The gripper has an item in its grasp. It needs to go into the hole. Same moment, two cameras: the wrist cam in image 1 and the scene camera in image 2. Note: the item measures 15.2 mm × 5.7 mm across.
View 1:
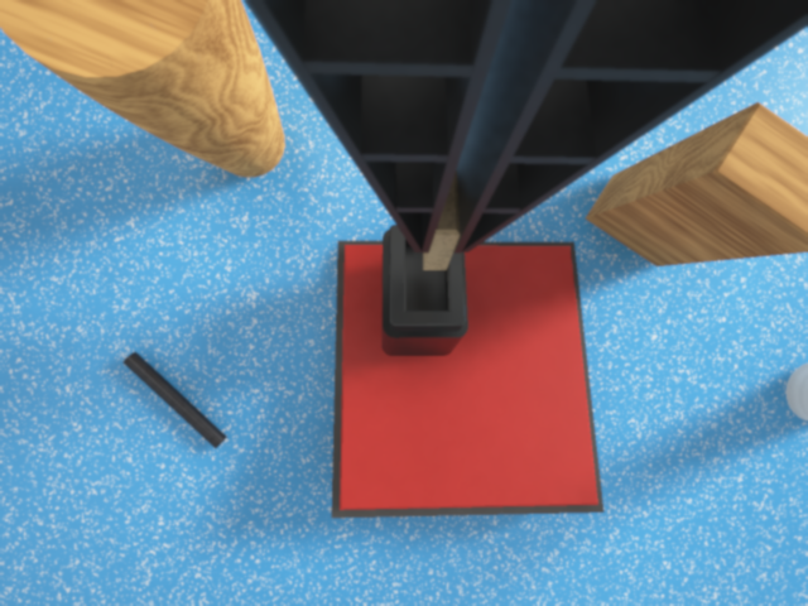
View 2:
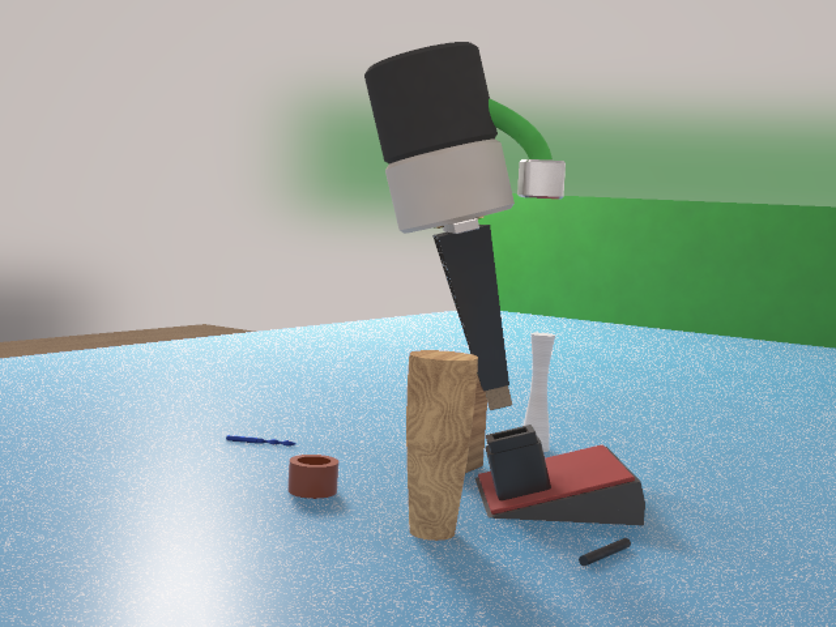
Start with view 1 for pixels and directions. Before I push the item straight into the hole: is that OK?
Yes. It's lined up and straight, so push it straight in.
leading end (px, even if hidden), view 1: (433, 243)
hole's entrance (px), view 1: (426, 273)
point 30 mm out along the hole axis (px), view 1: (438, 231)
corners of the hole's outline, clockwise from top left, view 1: (405, 238), (446, 238), (449, 309), (406, 309)
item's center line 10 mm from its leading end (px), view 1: (438, 227)
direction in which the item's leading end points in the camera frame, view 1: [-0.05, 0.27, 0.96]
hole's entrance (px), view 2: (510, 433)
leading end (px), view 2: (500, 407)
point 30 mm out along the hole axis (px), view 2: (500, 388)
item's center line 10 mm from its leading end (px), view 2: (497, 392)
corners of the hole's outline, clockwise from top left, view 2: (492, 434), (525, 427), (527, 431), (494, 439)
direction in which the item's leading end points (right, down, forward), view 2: [0.23, 0.97, 0.10]
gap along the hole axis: 17.9 mm
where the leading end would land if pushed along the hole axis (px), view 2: (506, 433)
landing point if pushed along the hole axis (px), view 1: (427, 266)
